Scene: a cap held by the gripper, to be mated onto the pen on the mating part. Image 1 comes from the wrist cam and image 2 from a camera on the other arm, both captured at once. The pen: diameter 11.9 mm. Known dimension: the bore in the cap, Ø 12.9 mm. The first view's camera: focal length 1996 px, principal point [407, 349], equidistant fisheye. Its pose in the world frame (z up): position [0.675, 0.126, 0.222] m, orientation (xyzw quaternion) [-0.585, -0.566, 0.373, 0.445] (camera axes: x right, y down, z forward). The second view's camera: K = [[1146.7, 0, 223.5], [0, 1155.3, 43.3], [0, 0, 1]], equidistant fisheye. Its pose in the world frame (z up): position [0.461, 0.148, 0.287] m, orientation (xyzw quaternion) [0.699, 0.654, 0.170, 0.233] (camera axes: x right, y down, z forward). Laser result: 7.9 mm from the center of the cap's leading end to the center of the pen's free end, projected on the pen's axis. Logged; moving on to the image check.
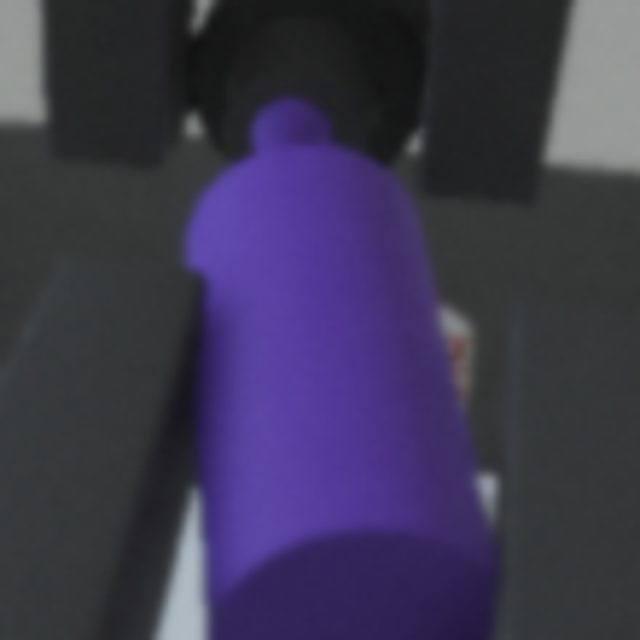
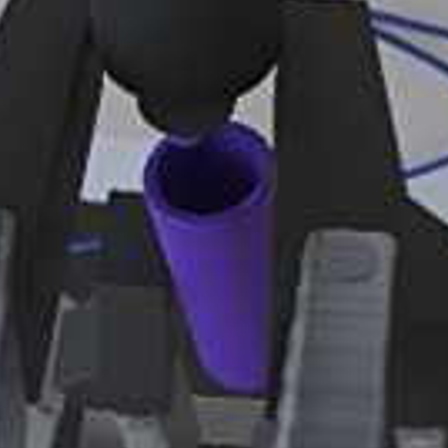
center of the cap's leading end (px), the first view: [304, 246]
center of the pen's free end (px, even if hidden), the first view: [283, 172]
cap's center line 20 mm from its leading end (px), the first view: [327, 414]
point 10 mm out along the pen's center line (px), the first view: [265, 239]
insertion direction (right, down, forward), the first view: [0.07, -0.52, 0.85]
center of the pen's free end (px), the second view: [186, 134]
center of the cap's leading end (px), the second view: [208, 169]
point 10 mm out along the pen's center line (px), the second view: [185, 189]
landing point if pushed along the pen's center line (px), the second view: [209, 126]
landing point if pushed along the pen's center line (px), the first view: [317, 193]
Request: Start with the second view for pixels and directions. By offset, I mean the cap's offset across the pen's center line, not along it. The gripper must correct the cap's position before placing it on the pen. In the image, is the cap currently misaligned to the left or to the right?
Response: To the right
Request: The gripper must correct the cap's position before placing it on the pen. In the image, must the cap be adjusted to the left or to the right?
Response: To the left
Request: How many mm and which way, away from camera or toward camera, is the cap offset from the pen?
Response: 1.3 mm away from the camera.
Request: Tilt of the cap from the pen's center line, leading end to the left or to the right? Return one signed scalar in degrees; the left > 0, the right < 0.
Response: 10
